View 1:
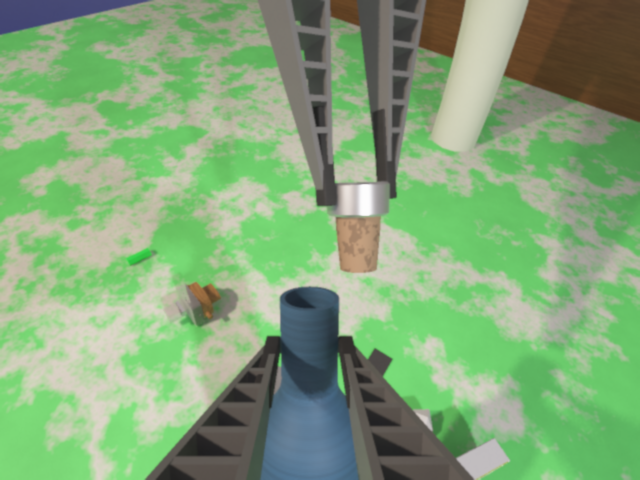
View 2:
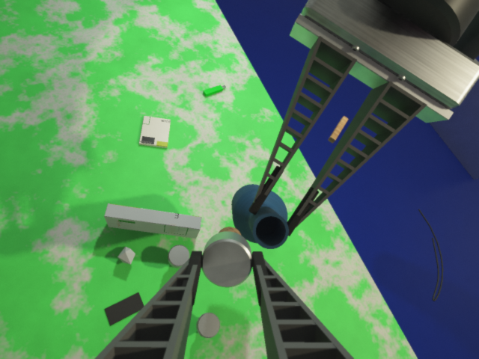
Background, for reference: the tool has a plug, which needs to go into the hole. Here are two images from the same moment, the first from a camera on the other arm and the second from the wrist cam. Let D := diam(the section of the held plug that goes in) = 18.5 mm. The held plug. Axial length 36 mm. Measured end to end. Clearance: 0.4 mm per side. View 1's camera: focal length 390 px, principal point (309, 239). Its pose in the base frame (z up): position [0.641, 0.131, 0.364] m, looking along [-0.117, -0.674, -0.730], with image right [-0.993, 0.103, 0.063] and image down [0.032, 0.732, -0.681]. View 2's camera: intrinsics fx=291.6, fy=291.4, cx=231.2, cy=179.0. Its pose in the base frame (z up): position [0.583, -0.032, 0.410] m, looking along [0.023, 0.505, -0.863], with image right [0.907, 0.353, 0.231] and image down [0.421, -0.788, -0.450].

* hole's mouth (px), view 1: (309, 297)
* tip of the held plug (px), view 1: (358, 268)
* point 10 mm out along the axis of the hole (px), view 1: (309, 273)
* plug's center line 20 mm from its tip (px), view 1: (357, 222)
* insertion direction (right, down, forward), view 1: [0.00, 0.96, 0.27]
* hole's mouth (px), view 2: (270, 231)
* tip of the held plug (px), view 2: (229, 238)
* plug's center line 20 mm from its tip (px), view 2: (227, 251)
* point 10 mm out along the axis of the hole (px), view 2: (273, 234)
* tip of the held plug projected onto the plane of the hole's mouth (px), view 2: (229, 236)
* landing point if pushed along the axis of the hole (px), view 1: (357, 281)
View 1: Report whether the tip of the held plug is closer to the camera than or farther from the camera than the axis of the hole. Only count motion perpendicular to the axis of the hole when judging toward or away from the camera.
farther
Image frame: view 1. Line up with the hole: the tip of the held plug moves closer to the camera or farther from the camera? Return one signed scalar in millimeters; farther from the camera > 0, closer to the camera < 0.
-18.4
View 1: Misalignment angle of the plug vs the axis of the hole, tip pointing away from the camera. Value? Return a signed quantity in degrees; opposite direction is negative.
-7.0
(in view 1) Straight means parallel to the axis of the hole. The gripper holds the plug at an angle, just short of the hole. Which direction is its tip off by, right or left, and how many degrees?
Right, 2.0 degrees
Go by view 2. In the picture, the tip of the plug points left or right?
right
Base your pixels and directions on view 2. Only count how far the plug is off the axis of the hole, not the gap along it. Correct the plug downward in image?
No
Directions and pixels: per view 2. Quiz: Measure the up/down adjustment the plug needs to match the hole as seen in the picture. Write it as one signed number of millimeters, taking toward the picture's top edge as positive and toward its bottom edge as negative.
+3.5 mm
